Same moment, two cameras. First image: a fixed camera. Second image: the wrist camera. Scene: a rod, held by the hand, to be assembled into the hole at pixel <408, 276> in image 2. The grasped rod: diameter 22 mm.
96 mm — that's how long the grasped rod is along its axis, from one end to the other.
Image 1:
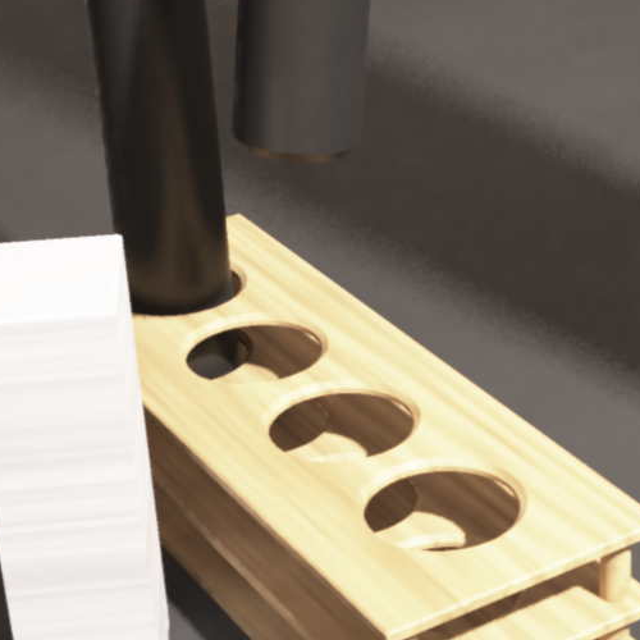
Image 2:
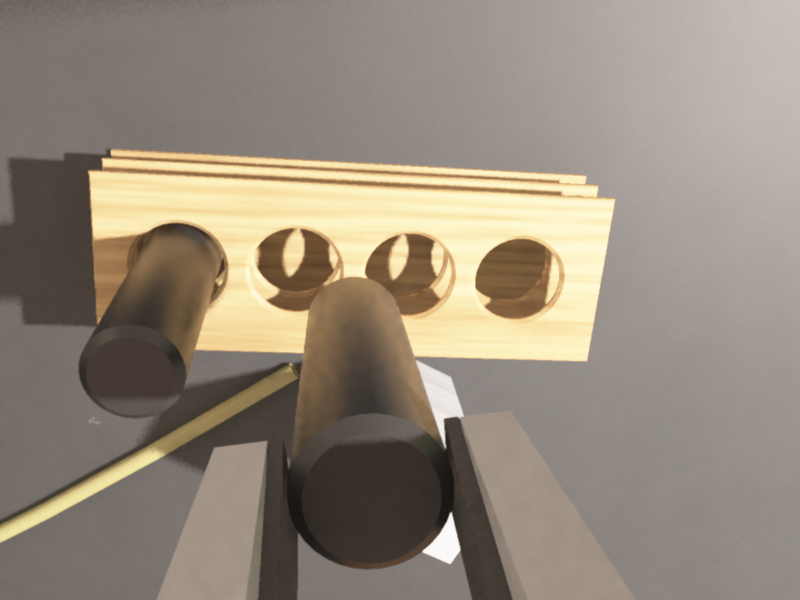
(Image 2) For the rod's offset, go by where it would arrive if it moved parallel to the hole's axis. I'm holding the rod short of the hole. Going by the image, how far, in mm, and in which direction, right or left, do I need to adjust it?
16 mm, right

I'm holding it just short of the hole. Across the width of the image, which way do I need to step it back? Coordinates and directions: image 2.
To the right.

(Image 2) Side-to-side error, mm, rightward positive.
-16 mm

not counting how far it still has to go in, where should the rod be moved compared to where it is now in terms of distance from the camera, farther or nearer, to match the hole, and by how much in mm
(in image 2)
farther, 9 mm

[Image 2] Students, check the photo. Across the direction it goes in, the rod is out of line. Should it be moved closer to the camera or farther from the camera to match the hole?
Farther

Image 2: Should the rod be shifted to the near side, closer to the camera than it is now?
No

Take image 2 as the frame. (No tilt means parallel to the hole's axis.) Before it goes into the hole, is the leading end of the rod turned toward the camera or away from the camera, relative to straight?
away

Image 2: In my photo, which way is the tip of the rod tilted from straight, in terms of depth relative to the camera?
Away from the camera
